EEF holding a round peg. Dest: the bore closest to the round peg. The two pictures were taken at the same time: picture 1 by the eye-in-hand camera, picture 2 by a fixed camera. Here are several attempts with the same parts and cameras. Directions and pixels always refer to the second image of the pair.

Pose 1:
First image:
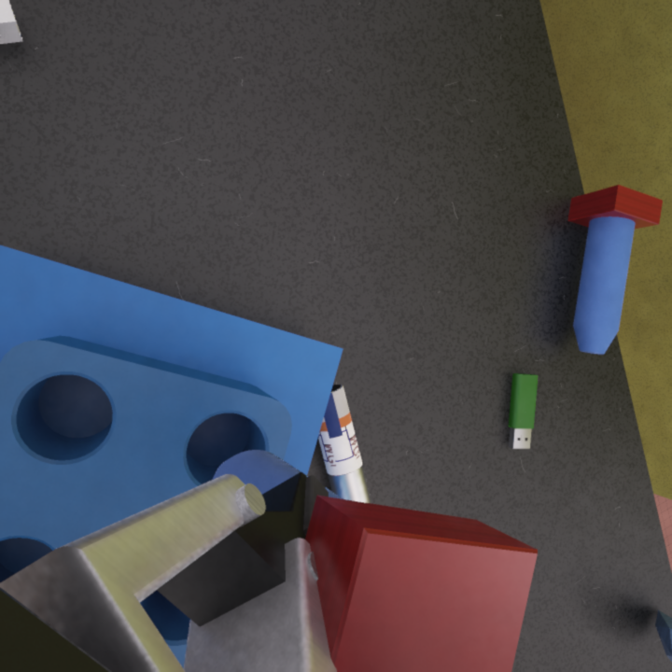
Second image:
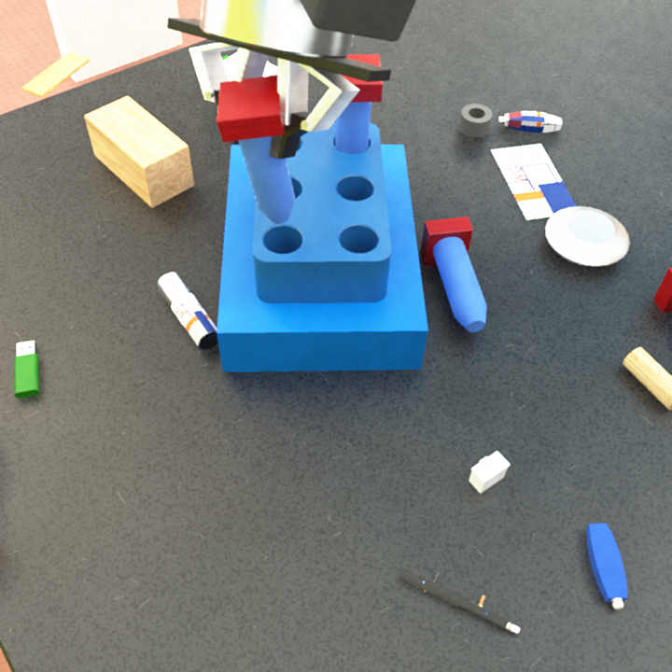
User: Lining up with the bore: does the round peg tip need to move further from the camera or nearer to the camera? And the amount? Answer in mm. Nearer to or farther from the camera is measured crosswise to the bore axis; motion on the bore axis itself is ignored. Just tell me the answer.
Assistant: 3.8 mm nearer

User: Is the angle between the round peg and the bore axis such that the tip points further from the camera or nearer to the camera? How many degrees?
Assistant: 2° further

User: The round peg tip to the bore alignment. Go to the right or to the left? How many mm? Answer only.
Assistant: 1.2 mm right
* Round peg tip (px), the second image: (280, 216)
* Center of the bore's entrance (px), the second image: (283, 238)
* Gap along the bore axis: 15.9 mm

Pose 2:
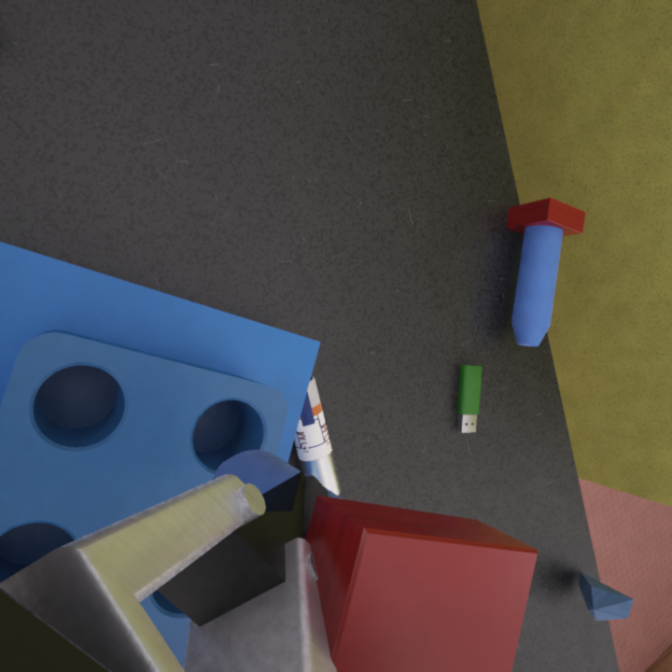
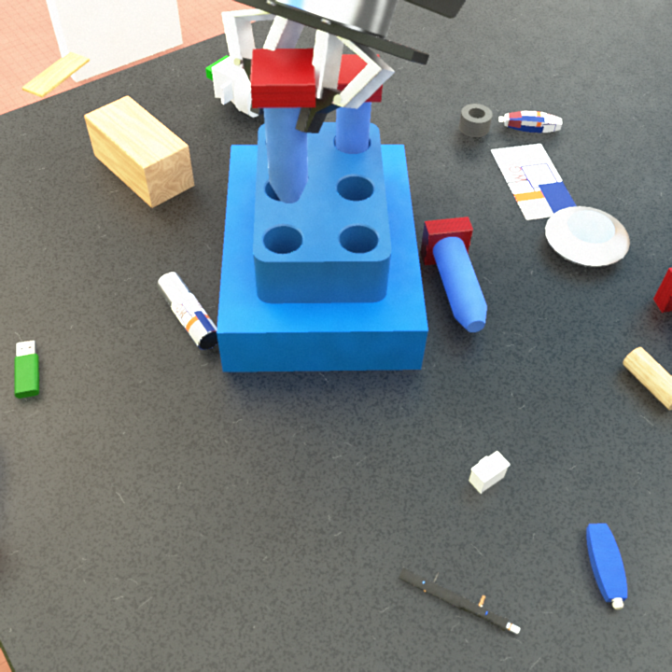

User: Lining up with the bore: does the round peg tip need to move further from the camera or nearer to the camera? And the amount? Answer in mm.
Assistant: 7.6 mm nearer

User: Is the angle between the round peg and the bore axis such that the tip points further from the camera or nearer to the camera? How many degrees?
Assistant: 0°

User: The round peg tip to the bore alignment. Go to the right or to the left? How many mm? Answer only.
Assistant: 5.1 mm left
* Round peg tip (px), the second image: (289, 196)
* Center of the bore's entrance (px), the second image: (283, 238)
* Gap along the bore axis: 29.0 mm
